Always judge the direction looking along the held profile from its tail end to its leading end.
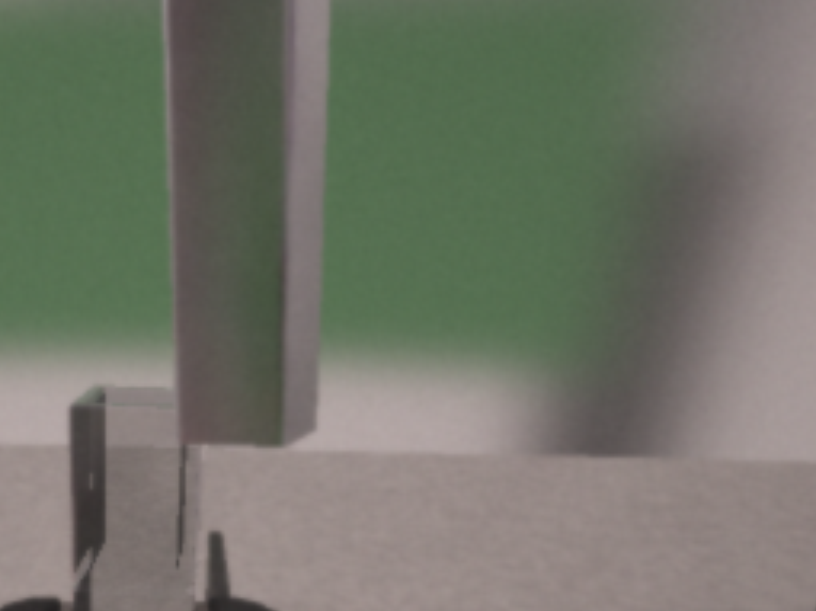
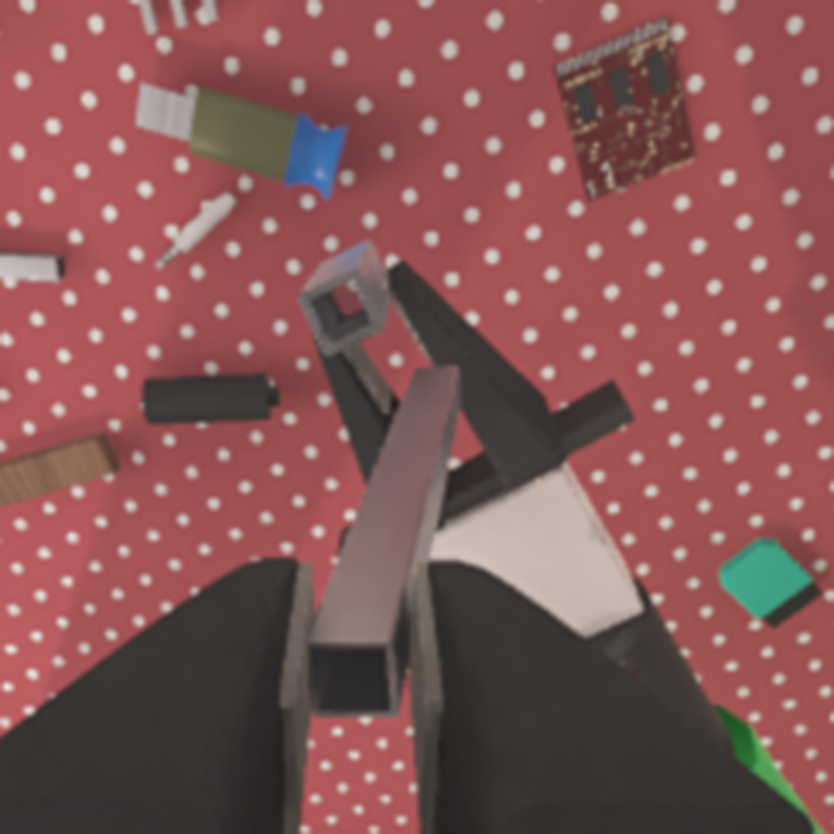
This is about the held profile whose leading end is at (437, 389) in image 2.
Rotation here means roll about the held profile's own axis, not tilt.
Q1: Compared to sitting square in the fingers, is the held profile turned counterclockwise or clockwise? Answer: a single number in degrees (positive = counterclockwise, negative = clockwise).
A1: +6
